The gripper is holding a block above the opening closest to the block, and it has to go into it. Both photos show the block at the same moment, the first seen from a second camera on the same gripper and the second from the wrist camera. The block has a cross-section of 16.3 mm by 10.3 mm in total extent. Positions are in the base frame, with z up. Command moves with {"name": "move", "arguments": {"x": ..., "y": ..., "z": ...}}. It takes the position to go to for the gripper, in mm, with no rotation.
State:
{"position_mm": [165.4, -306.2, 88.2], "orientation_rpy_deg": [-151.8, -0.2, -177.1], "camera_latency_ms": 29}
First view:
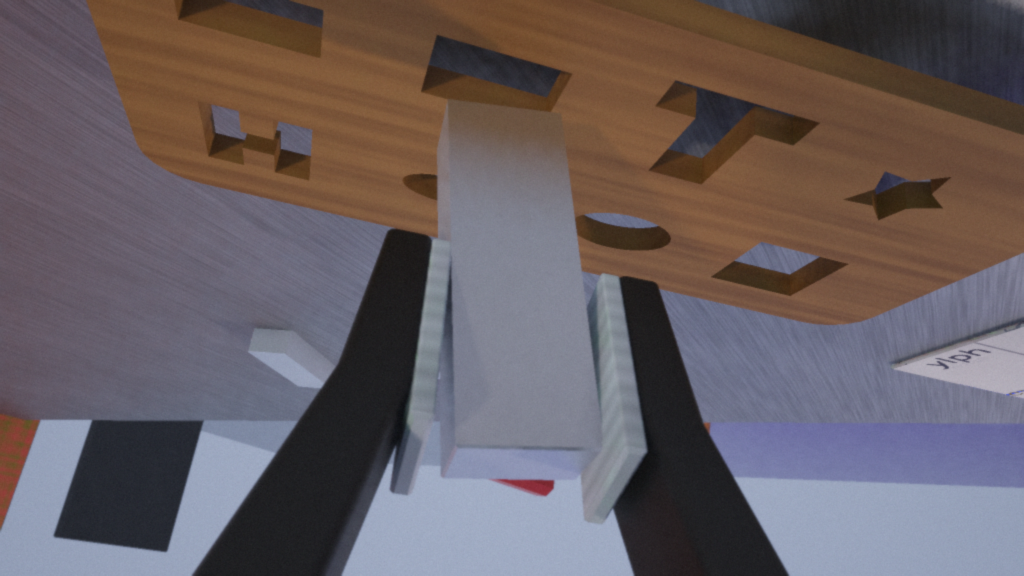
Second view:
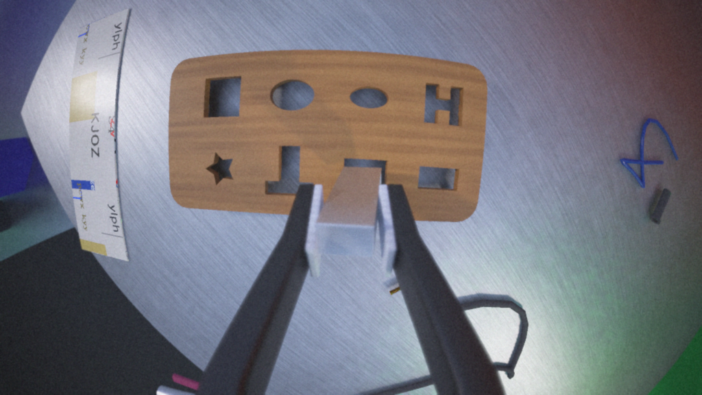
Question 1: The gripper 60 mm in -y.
{"name": "move", "arguments": {"x": 165.4, "y": -366.2, "z": 88.2}}
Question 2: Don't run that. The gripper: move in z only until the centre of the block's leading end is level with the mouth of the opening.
{"name": "move", "arguments": {"x": 165.4, "y": -306.2, "z": 79.9}}
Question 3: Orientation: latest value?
[-151.8, -0.2, -177.1]
